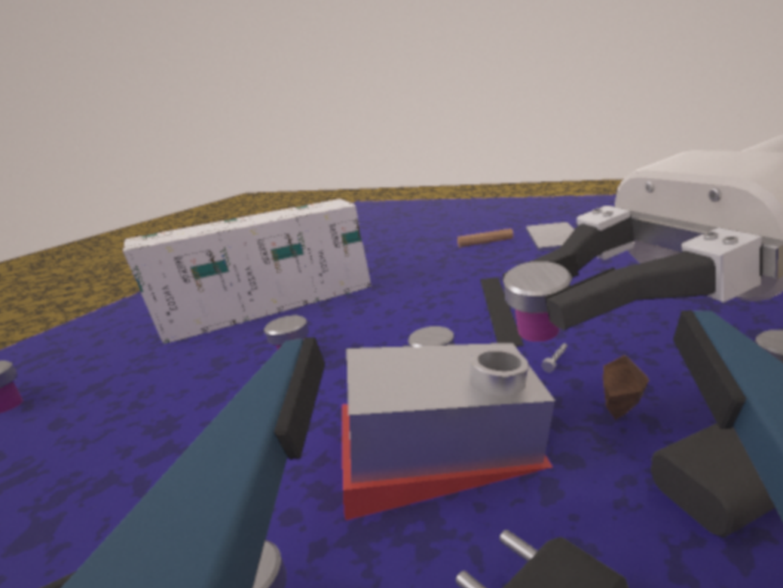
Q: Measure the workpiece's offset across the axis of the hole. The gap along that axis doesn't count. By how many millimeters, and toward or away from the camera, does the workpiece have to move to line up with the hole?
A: 6.0 mm toward the camera.
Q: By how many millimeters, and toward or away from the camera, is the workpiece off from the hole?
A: 6.0 mm away from the camera.
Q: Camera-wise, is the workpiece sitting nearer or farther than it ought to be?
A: farther
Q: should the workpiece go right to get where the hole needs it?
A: no
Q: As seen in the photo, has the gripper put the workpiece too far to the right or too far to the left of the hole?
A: It has put it too far to the right.
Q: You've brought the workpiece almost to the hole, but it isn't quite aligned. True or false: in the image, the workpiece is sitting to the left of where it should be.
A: False
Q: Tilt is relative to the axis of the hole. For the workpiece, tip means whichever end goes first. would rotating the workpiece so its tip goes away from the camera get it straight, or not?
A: no
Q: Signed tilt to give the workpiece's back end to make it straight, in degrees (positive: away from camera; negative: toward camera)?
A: +13°
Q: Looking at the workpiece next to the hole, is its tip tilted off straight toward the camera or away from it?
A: Its tip is tilted off away from the camera.
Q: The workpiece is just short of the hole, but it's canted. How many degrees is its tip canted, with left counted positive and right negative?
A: -9°
